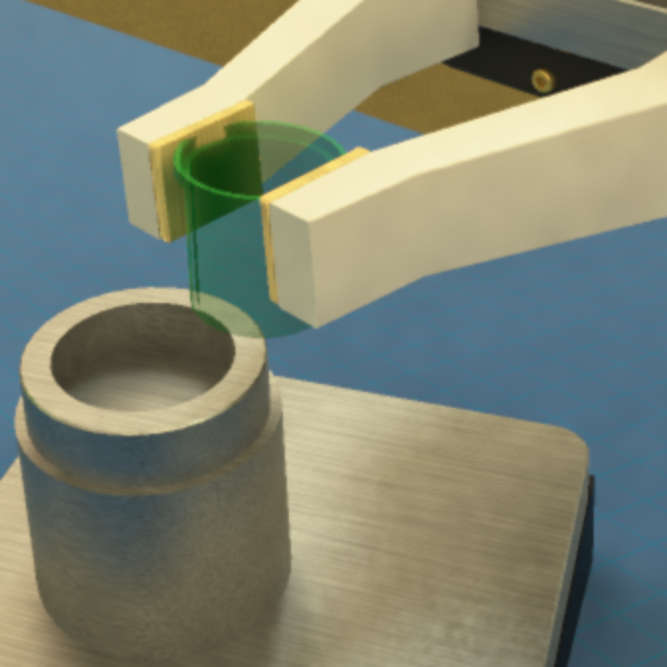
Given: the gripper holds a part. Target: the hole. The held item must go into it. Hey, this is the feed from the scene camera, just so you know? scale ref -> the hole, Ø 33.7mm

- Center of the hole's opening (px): (142, 353)
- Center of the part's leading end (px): (258, 299)
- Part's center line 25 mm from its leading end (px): (260, 160)
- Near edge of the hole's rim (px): (143, 411)
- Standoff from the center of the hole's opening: 23.1 mm
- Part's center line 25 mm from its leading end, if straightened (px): (249, 161)
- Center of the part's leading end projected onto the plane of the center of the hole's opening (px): (266, 419)
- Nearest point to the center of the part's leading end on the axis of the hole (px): (131, 242)

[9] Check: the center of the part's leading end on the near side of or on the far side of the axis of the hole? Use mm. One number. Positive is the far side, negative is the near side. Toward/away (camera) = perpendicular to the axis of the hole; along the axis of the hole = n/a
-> -21.4

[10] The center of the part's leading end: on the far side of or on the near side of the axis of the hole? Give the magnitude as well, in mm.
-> Near side, 21.4 mm

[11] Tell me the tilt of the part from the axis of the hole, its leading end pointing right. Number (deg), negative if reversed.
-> -4

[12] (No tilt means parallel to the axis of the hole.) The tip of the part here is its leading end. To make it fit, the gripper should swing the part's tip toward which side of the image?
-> Right

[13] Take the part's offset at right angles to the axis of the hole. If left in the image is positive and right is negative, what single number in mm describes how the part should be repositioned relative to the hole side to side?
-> +20.5 mm

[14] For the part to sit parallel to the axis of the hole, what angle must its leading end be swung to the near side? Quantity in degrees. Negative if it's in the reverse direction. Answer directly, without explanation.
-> 0

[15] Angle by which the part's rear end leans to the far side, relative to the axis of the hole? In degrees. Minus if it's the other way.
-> 0
